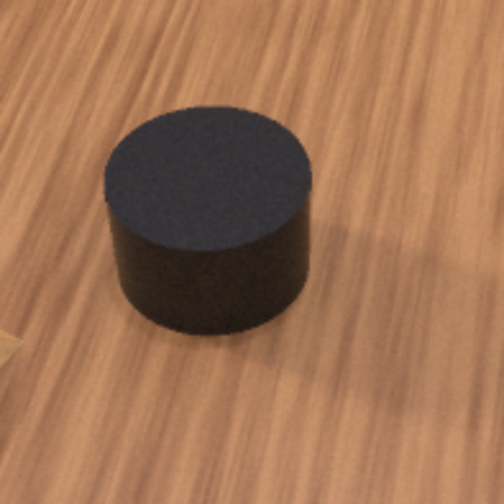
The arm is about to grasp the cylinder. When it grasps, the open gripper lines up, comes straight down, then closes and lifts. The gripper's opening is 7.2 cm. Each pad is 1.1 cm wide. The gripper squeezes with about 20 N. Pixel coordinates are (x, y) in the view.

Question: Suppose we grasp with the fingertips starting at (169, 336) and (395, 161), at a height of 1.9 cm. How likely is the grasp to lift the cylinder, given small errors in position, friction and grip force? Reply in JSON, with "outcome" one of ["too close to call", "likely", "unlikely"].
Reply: {"outcome": "unlikely"}
